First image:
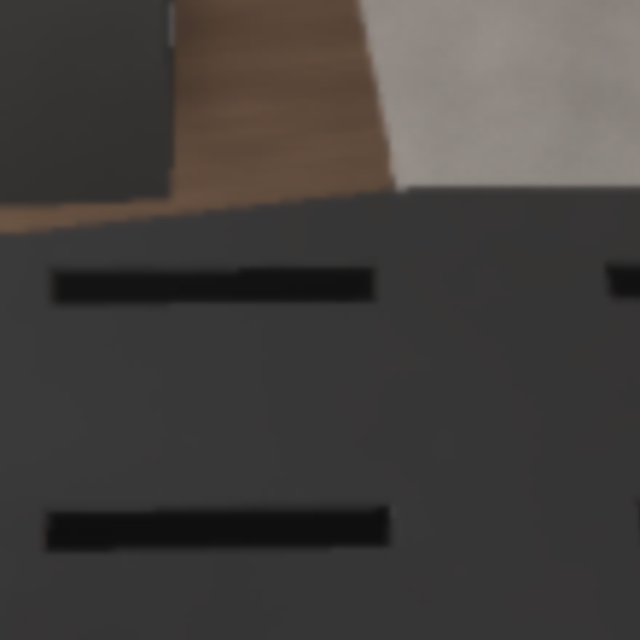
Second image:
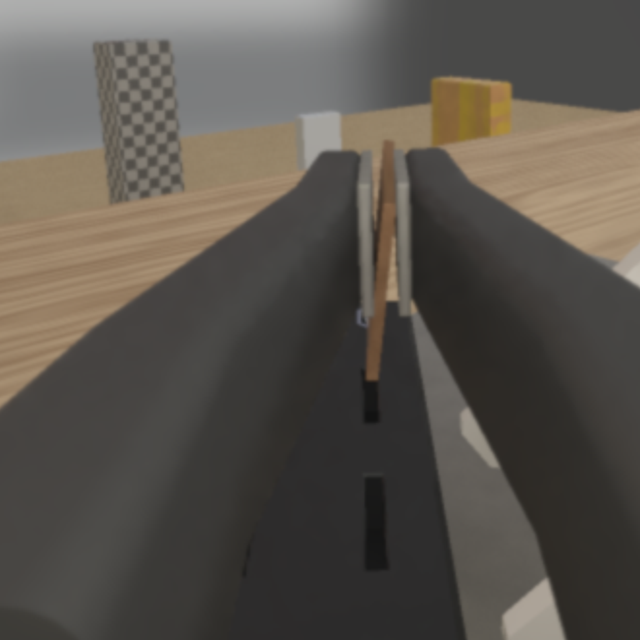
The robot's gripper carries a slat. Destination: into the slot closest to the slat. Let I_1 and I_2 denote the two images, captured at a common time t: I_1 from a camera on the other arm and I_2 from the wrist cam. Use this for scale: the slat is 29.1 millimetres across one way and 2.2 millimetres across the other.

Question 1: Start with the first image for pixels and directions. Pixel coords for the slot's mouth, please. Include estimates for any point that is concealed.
[220, 525]

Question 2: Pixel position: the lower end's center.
[194, 201]

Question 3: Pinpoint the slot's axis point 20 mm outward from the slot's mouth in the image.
[219, 391]

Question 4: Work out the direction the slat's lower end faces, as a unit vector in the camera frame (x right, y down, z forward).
[0.19, 0.40, 0.90]

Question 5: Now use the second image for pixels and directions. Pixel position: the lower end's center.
[372, 333]

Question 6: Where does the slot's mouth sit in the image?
[374, 517]

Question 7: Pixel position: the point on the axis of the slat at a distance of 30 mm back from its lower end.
[386, 200]

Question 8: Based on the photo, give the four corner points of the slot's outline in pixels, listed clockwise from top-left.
[364, 474], [382, 474], [387, 568], [366, 569]

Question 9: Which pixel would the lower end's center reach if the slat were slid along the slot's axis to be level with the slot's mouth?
[378, 523]

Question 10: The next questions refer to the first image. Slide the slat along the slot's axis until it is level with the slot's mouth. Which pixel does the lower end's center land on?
[199, 532]

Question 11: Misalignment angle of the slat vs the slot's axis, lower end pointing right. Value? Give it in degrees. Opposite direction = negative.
+11

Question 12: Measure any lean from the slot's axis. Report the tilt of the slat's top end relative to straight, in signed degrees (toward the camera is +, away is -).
+6°

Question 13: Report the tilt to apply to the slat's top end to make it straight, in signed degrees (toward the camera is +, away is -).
-6°

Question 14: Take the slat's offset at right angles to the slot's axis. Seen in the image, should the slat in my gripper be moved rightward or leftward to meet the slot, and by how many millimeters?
Rightward, 2 mm

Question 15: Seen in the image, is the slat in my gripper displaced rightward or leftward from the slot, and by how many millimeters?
Leftward, 2 mm

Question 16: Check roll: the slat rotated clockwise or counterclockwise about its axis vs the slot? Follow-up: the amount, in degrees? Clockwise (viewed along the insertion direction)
clockwise, 2°

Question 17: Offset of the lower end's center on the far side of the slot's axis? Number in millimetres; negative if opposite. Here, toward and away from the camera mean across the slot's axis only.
-1

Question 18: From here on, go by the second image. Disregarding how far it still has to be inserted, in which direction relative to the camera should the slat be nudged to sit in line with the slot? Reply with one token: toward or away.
away

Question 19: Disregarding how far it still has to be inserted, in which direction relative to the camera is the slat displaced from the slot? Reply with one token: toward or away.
toward

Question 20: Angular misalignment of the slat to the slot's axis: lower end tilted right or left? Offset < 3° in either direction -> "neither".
left

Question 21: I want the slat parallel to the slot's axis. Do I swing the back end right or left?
left
